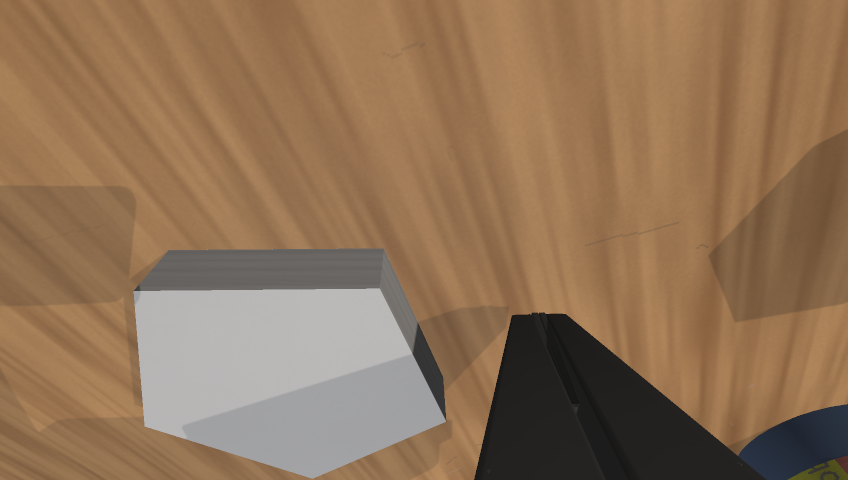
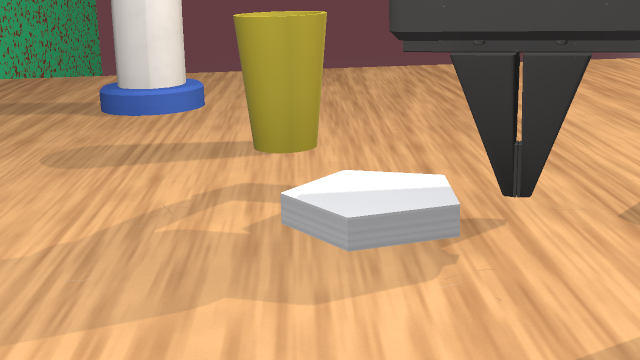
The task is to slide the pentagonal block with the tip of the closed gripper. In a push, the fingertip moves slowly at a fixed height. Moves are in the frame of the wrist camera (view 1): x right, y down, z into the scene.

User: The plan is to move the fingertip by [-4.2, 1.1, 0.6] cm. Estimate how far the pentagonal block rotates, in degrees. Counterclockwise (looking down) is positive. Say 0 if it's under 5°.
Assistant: 0

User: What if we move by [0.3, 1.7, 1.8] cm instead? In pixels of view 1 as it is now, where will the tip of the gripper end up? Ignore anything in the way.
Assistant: [526, 368]

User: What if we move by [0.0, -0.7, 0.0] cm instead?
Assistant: [535, 294]

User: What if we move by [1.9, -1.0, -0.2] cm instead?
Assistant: [619, 283]
